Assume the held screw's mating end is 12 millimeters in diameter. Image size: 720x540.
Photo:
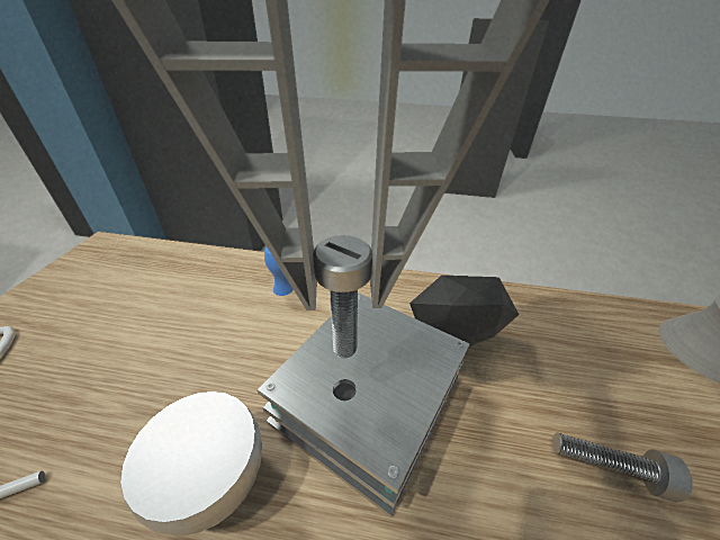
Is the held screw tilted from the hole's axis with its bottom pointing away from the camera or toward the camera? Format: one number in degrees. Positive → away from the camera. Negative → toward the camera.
1
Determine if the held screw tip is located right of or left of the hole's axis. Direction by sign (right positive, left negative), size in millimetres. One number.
0.5
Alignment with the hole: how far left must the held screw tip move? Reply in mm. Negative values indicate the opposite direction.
0.5
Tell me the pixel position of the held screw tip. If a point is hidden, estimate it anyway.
[345, 349]
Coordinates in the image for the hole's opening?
[344, 389]
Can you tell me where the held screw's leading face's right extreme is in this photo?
[356, 349]
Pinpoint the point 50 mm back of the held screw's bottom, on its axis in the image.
[343, 272]
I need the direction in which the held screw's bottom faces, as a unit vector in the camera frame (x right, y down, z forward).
[-0.01, 0.77, 0.64]
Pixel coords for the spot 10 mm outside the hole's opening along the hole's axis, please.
[344, 379]
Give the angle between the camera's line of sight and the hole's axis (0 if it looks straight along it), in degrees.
31 degrees
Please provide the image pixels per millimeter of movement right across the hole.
1.8
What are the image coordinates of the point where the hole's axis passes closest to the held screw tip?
[344, 349]
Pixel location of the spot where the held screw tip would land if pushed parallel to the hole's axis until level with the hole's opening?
[345, 389]
